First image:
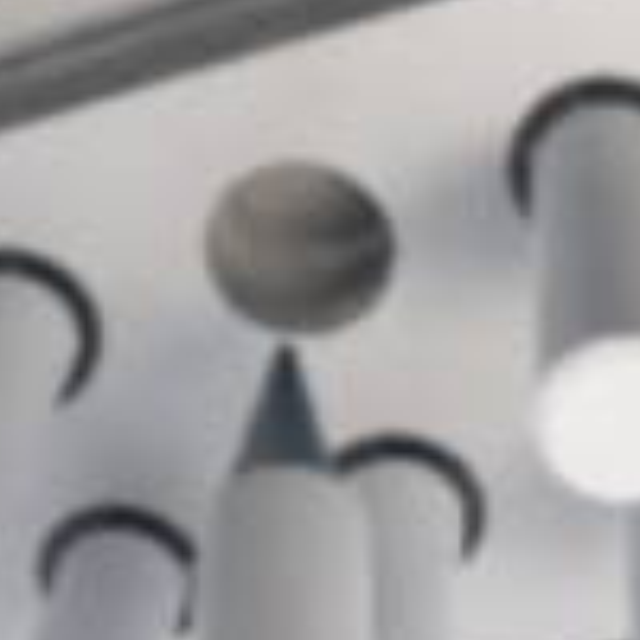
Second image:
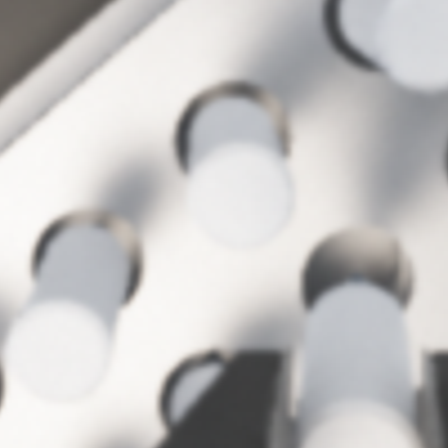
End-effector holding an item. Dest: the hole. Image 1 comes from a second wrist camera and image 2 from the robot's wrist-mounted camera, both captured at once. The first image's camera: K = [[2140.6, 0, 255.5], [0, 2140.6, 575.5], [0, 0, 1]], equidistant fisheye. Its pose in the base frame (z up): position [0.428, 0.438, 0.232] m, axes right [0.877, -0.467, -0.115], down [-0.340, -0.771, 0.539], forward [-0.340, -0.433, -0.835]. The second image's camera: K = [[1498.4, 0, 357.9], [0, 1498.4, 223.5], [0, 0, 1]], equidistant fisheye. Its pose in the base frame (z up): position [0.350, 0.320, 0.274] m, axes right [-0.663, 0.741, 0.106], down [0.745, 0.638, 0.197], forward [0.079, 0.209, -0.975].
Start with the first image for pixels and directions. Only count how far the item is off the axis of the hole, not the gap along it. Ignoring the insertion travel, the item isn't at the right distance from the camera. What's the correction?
Bring it closer to the camera.

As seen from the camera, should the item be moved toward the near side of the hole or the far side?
near

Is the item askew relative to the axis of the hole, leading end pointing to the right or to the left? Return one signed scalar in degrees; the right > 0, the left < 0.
-6

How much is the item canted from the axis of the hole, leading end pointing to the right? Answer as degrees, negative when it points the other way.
-6

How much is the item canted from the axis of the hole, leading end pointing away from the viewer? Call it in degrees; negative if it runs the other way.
-1

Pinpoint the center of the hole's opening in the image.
[299, 250]

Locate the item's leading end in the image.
[285, 351]

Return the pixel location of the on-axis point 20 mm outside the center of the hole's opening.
[276, 346]

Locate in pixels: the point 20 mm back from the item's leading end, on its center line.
[284, 472]

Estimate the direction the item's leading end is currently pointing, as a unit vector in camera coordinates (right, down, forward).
[0.02, -0.57, 0.82]

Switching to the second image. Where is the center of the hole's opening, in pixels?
[357, 282]

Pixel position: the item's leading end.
[357, 280]

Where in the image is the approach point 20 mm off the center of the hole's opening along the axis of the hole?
[372, 316]

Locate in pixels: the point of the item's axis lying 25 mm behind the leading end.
[357, 325]

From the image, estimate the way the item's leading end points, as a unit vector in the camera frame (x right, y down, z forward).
[0.00, -0.20, 0.98]

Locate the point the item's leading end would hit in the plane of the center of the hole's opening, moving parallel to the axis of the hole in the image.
[348, 260]

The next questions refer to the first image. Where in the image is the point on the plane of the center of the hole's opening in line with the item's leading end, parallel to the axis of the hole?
[299, 288]

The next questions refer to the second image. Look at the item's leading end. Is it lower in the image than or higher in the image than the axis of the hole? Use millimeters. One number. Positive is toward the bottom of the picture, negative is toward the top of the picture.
-4

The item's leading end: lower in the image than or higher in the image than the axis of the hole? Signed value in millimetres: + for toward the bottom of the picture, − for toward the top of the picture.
-4

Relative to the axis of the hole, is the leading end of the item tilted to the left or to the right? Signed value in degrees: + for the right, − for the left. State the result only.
6
